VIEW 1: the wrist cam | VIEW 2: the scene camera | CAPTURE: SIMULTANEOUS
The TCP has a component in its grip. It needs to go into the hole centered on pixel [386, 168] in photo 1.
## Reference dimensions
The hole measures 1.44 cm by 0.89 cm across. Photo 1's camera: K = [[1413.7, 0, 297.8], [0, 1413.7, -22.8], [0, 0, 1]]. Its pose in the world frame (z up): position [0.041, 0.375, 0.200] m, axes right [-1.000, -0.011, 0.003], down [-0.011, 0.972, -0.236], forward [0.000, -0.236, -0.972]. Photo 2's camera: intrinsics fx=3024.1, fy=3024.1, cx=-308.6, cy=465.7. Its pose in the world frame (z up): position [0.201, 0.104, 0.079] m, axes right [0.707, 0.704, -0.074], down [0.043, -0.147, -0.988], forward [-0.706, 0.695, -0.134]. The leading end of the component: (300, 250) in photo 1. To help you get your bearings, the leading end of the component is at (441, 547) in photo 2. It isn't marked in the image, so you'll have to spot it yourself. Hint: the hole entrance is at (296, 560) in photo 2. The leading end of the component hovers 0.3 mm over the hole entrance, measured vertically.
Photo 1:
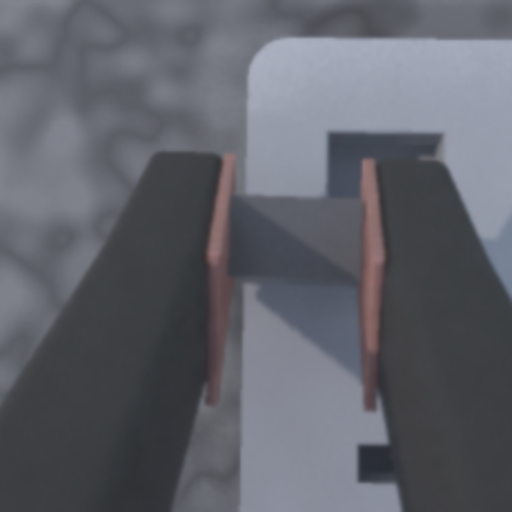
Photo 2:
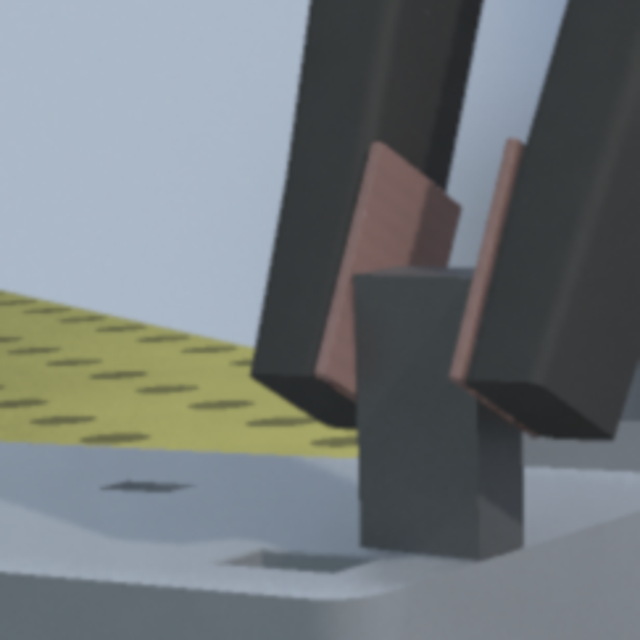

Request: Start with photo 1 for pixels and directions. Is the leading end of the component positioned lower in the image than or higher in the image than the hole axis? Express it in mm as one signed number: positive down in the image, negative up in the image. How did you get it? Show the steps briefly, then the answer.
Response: Tip at (300, 250), hole at (386, 168)
Gap along the axis ≈ 0.3 mm
Pushed straight in, it lands at (300, 250)
Its miss has a component of 81.6 px down in the image
Scale that way ≈ 8.21 px/mm
Offset = 81.6 / 8.21 = 9.9 mm
So: 9.9
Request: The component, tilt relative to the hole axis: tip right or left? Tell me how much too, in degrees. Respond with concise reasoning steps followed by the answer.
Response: Tip at (300, 250)
20 mm back along its center line: (296, 241)
If it were straight, that would be at (301, 241)
The difference has a component of 4.6 px left
At about 9.24 px/mm, that's 4.6 / 9.24 = 0.5 mm
Its top leans asin(0.5 / 20) = 1° that way, so its tip points right
So: right, 1°
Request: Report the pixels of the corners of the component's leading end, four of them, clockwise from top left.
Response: (245, 214), (357, 218), (356, 286), (242, 282)
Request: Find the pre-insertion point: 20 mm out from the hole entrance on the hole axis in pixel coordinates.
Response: (397, 149)
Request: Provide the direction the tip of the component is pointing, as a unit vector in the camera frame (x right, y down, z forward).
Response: [0.02, 0.24, 0.97]
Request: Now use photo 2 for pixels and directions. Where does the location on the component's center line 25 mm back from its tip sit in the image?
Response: (436, 299)
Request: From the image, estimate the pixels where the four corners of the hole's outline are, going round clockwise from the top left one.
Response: (210, 563), (261, 548), (382, 557), (332, 573)
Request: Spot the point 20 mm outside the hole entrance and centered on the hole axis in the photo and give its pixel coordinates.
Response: (286, 362)
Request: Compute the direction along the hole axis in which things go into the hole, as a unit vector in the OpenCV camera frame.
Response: [0.07, 0.99, 0.13]
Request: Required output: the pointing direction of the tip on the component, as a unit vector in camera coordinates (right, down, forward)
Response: [0.06, 0.99, 0.15]
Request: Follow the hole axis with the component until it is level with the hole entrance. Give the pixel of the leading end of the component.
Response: (441, 550)
